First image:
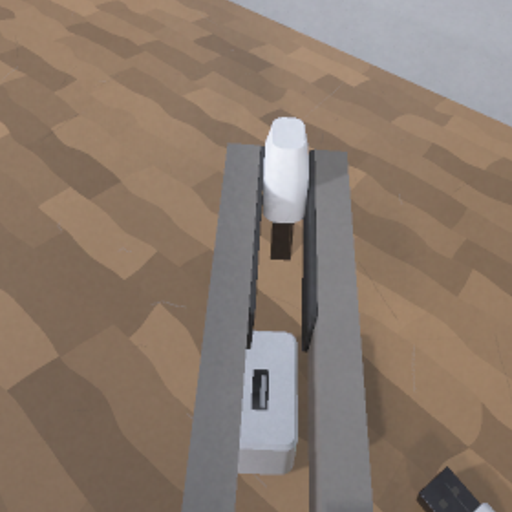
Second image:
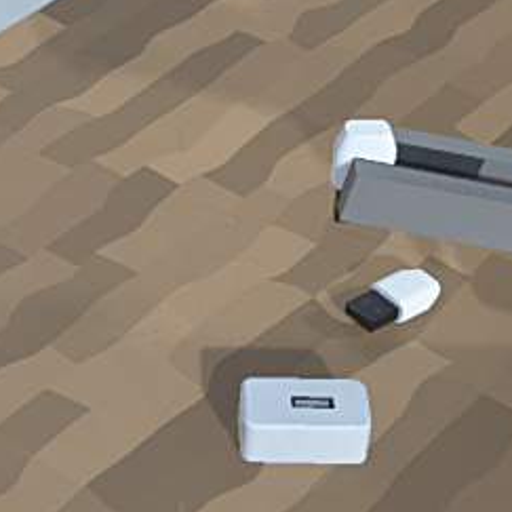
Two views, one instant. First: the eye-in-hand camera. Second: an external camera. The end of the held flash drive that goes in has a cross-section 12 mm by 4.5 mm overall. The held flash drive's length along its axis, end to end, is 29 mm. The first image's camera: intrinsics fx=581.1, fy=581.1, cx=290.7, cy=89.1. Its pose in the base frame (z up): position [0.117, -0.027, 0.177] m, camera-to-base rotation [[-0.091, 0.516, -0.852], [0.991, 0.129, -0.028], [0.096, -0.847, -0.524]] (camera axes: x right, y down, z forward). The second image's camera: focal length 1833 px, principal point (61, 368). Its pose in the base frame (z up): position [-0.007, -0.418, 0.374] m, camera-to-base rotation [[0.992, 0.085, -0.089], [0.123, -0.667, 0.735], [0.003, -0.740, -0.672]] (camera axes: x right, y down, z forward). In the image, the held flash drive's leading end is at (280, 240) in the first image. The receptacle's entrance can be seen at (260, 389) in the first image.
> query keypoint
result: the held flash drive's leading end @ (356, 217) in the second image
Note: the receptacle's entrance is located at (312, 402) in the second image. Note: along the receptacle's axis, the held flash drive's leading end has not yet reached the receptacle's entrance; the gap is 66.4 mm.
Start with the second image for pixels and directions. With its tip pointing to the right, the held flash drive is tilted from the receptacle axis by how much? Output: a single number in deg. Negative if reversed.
+1
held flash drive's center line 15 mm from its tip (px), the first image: (284, 188)
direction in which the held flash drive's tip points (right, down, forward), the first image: [-0.06, 0.86, 0.51]
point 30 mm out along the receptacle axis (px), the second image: (323, 323)
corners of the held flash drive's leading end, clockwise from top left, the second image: (332, 212), (378, 212), (380, 223), (334, 223)
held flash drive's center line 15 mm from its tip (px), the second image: (361, 172)
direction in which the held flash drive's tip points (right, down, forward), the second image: [0.02, 0.72, 0.70]
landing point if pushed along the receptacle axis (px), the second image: (330, 402)
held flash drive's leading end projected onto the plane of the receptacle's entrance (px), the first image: (260, 406)
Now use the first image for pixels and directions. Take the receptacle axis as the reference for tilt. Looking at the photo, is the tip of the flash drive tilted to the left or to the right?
To the right.
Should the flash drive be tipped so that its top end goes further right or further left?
right
